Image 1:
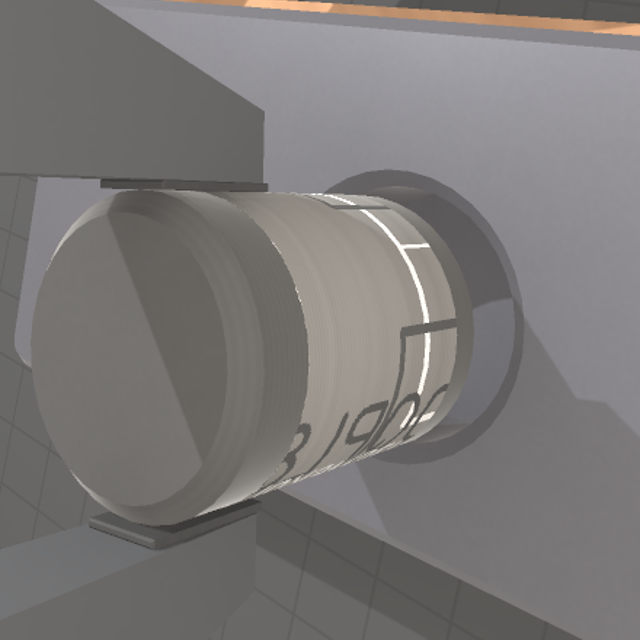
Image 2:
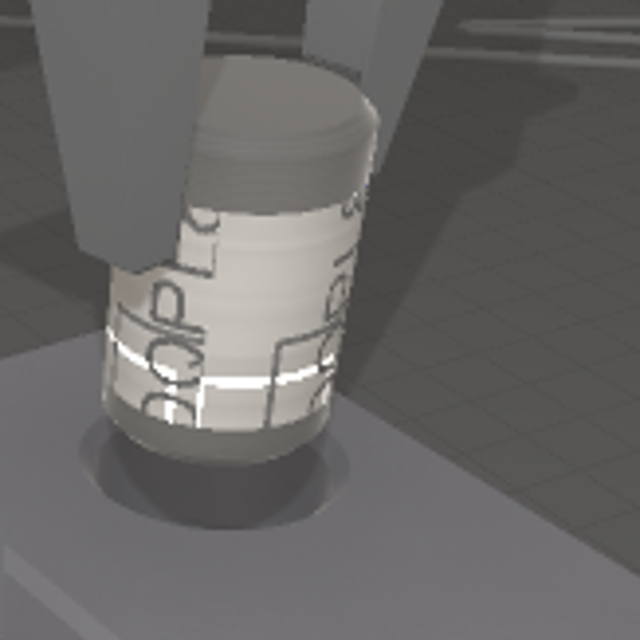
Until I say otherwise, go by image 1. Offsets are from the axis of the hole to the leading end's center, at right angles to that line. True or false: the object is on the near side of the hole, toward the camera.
True

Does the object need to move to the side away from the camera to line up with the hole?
Yes

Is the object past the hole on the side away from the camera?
No
